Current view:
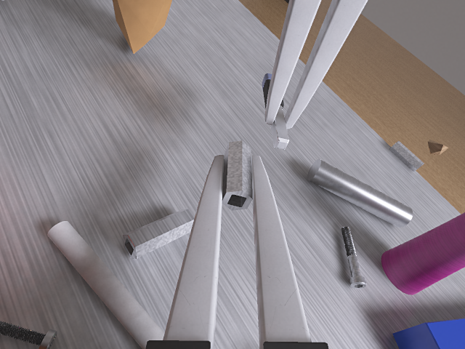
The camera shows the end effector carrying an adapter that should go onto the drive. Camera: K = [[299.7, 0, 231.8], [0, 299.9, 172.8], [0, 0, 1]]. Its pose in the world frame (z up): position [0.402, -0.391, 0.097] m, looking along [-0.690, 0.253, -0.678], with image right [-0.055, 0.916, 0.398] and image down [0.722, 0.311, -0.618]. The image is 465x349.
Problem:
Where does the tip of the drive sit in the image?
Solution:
(281, 145)
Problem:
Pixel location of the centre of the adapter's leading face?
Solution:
(237, 150)
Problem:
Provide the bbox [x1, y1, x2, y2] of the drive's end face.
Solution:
[275, 139, 288, 150]
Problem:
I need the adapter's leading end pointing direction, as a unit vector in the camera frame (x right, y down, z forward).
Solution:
[0.02, -0.68, 0.73]
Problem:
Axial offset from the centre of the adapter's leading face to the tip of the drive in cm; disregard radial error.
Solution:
0.03 cm
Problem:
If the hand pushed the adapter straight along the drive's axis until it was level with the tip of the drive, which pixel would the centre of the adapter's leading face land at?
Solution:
(237, 149)
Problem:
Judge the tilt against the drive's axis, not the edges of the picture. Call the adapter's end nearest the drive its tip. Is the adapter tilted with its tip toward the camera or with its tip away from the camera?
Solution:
It's tilted 1.6° with its tip toward the camera.
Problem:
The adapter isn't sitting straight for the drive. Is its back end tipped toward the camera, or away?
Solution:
Away
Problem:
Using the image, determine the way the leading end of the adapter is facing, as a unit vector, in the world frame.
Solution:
[-1.00, 0.00, -0.07]
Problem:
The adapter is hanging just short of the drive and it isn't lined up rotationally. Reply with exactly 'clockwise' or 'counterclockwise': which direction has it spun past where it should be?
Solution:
clockwise
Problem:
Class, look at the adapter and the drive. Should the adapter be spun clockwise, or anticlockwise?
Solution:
anticlockwise
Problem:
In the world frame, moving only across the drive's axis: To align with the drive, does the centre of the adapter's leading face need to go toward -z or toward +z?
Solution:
+z
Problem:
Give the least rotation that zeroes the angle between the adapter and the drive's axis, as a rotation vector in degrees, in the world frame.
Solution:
[0, -2, 0]
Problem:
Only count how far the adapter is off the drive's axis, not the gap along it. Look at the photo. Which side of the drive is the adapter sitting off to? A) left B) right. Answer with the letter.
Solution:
A
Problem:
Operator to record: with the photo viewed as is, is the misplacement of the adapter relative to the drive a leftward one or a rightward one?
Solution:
Leftward
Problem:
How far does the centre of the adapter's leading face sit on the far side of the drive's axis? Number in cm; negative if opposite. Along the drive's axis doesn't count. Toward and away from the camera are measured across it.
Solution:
0.03
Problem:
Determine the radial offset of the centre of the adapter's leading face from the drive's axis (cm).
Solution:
2.23 cm
